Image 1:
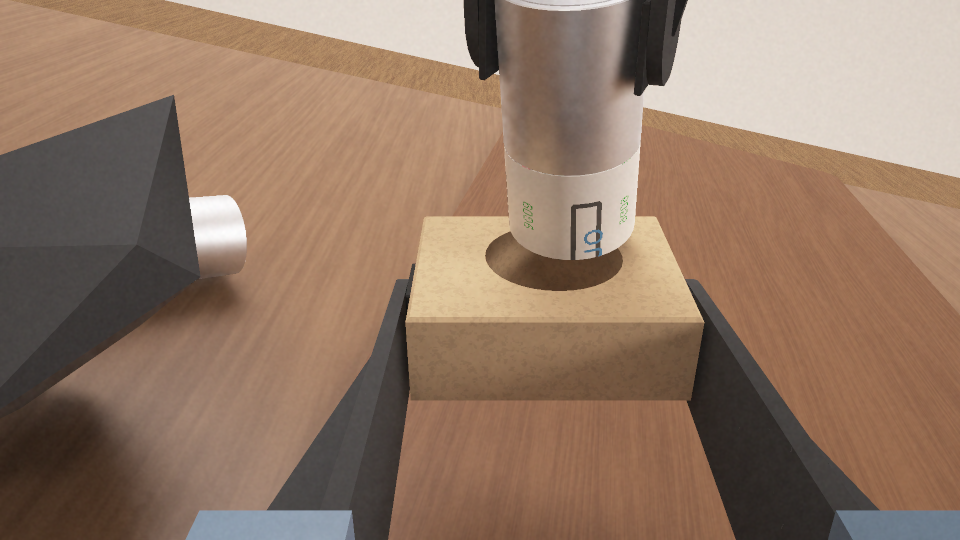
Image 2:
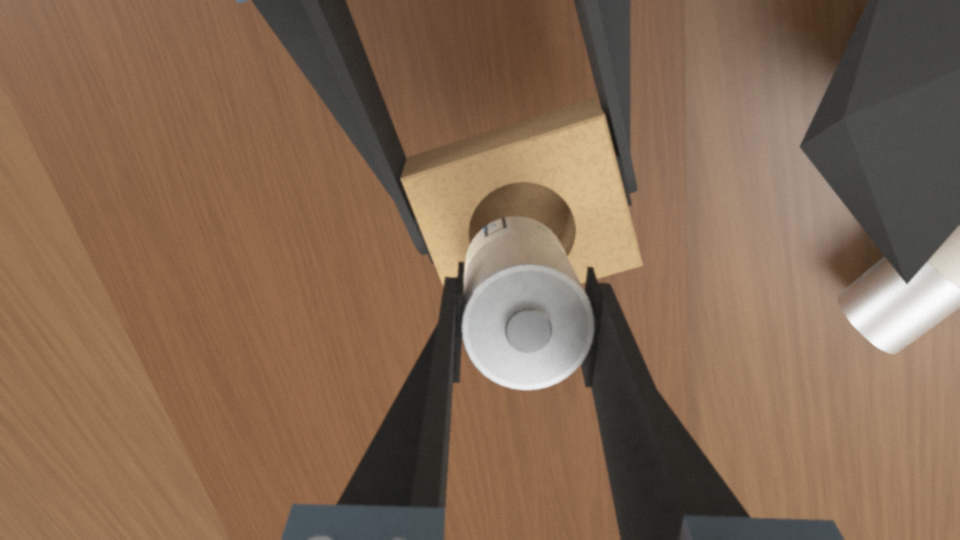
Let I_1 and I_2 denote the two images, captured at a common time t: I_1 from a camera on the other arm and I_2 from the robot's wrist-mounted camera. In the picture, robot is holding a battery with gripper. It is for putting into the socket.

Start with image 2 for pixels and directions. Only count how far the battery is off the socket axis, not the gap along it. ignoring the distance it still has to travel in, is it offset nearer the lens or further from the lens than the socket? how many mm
further from the lens, 7 mm

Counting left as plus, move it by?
-3 mm

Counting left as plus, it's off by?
3 mm

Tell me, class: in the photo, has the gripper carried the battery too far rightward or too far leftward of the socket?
It has carried it too far leftward.

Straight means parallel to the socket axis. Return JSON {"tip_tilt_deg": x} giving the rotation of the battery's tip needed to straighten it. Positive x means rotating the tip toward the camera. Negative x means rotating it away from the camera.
{"tip_tilt_deg": 11}

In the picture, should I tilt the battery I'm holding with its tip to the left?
No

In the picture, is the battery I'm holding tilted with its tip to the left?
Yes

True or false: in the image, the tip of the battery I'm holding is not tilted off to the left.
False
